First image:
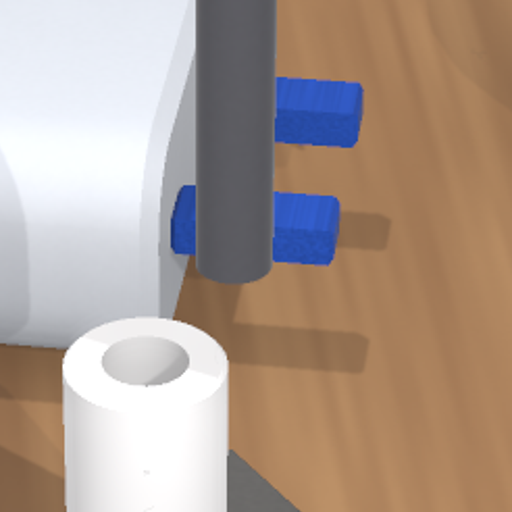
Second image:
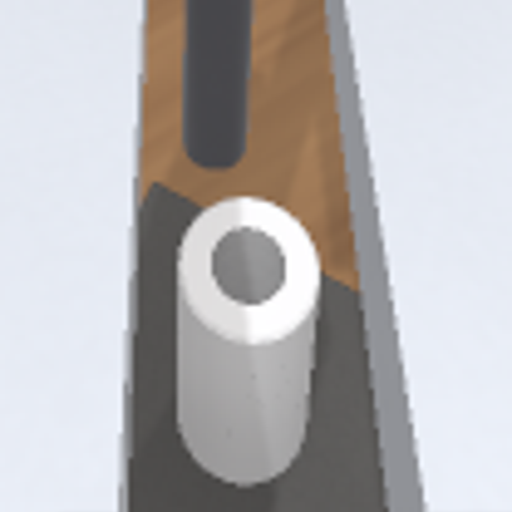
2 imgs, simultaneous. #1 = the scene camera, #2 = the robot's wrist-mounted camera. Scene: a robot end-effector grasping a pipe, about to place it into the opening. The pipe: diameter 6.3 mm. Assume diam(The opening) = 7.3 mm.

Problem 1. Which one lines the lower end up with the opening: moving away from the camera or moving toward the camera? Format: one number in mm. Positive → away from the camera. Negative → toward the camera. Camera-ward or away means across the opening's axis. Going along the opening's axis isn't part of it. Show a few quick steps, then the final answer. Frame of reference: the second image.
The second image: lower end at (214, 139), opening at (248, 265)
The first image: lower end at (234, 262), opening at (145, 361)
Let g be the gap along the axis, d the offset away from the second image's camera, and s the offset to the right in the second image
s ≈ -3.8 mm
In the second image it looks 10.1 mm out along the axis: 0.48 g + 0.88 d + 0.02 s = 10.1
In the first image it looks 7.9 mm out along the axis: 0.82 g - 0.32 d - 0.47 s = 7.9
Solving: g = 9.9 mm, d = 6.2 mm
So: -6.2
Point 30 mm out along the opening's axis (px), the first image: (142, 43)
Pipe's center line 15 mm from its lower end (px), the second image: (217, 41)
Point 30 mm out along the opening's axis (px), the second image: (258, 70)
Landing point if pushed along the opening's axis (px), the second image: (213, 198)
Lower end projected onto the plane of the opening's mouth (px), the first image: (233, 362)
